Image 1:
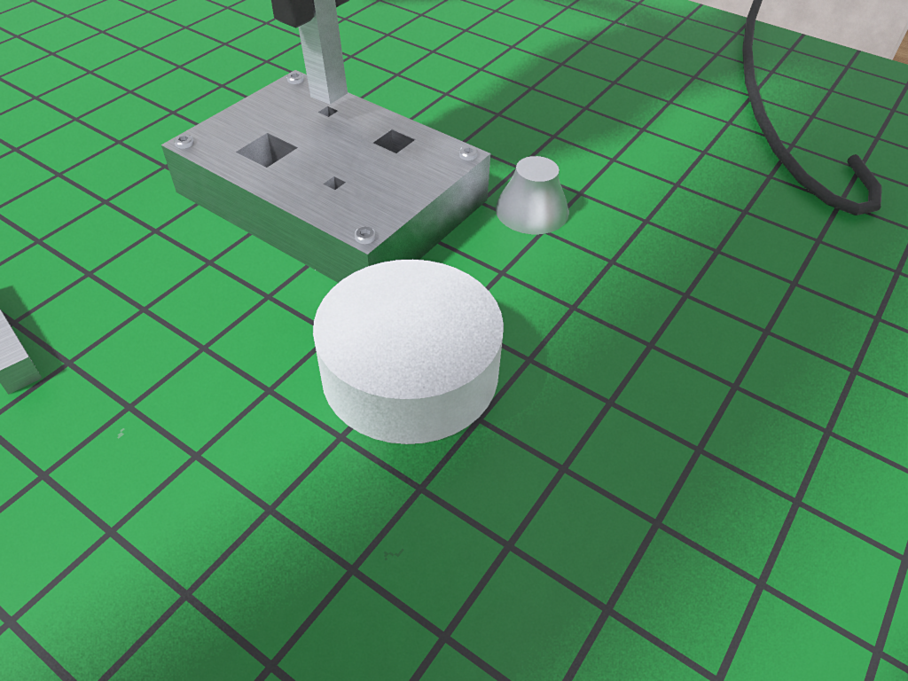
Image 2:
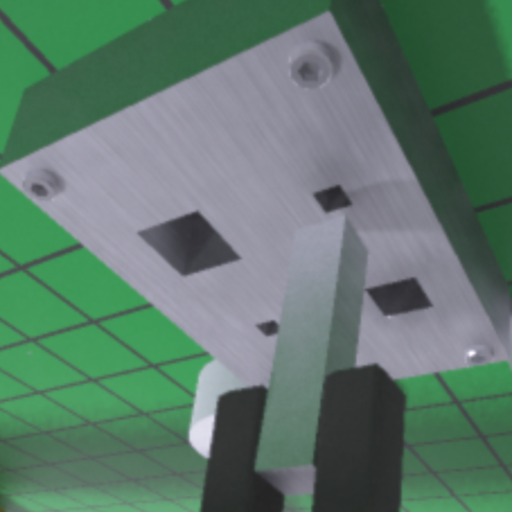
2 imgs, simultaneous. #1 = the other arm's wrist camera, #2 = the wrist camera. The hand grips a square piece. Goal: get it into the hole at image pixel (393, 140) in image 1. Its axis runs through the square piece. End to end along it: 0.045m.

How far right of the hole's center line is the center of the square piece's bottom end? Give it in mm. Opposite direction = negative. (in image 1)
-21.3
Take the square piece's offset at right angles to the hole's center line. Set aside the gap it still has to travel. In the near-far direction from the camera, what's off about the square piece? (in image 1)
It's too far from the camera.
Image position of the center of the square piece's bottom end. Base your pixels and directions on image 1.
[329, 95]
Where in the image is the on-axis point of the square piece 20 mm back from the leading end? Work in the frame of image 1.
[320, 39]
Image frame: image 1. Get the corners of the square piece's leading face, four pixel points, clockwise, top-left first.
[310, 96], [328, 86], [347, 93], [330, 104]
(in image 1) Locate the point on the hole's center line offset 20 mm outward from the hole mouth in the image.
[391, 87]
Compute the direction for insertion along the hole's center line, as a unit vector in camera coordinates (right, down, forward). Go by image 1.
[-0.03, 0.66, 0.75]
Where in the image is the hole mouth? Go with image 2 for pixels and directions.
[399, 298]
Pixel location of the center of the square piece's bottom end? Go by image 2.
[332, 240]
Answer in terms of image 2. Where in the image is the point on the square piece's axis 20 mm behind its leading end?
[318, 339]
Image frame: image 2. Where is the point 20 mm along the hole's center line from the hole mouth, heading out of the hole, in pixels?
[394, 384]
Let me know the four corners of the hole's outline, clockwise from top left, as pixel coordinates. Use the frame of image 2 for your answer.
[364, 289], [414, 277], [433, 306], [384, 317]
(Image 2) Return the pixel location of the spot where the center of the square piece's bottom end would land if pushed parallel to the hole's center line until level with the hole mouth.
[335, 206]
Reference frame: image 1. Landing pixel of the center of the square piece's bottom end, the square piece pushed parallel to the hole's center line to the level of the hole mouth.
[331, 113]
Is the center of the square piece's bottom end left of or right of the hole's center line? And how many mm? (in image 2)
13.0 mm left
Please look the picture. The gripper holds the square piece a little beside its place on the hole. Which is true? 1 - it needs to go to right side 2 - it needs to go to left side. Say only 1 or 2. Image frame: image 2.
1
